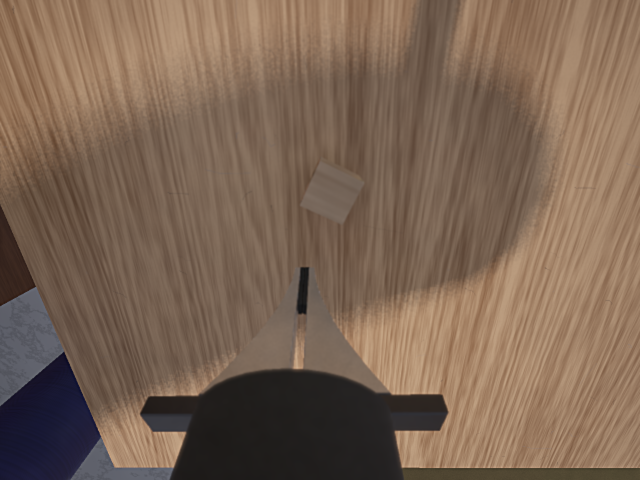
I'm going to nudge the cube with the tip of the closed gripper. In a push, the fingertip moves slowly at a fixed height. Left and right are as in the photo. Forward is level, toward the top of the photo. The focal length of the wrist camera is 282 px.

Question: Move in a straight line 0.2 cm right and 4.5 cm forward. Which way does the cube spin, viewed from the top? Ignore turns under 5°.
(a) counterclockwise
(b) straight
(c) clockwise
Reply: c

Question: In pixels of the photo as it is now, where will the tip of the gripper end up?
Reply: (307, 182)

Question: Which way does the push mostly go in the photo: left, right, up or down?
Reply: up

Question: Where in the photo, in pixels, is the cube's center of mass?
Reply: (331, 189)

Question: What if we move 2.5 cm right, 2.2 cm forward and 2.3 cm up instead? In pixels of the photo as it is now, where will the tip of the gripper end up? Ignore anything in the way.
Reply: (363, 248)

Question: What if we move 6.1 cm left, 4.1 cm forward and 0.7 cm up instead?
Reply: (160, 193)

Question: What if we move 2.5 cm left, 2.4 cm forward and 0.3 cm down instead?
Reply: (252, 223)

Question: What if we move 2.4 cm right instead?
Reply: (353, 271)

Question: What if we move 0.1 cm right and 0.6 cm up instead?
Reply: (307, 277)
